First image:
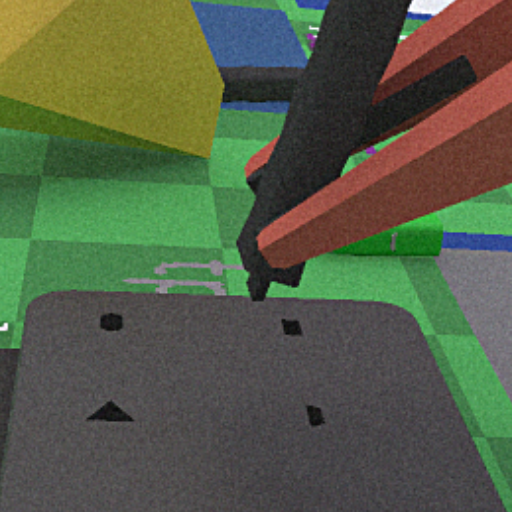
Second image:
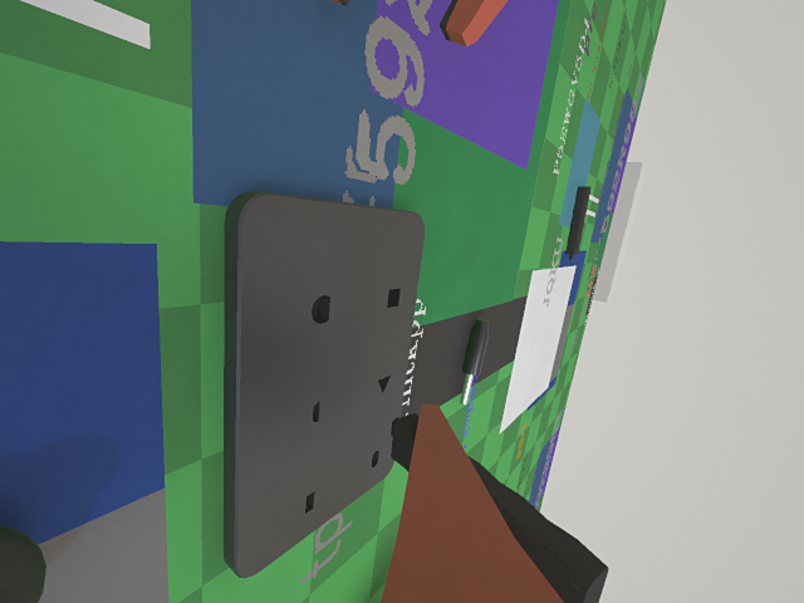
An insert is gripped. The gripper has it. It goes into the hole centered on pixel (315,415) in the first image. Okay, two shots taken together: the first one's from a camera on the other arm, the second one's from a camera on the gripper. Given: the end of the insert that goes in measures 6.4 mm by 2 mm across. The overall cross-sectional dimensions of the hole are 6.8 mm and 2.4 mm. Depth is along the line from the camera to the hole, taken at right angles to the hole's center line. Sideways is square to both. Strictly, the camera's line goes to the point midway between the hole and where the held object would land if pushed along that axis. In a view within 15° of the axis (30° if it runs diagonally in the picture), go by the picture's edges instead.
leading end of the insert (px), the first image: (255, 293)
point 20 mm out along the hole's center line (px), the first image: (327, 300)
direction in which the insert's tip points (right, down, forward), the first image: [-0.40, 0.84, 0.37]
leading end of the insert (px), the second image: (394, 427)
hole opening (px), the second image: (316, 412)
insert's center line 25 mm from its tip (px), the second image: (454, 480)
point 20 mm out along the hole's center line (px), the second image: (365, 442)
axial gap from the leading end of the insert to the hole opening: 20.9 mm
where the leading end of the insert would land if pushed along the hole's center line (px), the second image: (343, 399)
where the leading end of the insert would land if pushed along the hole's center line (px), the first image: (245, 416)
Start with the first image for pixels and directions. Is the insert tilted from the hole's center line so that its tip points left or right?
left
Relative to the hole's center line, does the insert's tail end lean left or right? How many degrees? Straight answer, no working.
right, 16°
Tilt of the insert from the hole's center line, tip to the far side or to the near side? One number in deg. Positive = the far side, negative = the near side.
-3
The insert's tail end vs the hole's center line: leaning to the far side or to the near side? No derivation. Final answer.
far side
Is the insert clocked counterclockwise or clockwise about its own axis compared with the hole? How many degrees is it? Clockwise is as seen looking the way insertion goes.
counterclockwise, 2°
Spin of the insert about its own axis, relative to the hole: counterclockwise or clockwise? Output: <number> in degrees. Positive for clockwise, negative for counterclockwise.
-2
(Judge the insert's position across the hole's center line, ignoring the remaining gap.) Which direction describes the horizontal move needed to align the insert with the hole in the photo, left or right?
Right
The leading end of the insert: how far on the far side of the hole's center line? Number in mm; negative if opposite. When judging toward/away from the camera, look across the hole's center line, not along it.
-2.0
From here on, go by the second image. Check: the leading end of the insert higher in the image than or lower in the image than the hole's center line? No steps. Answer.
higher
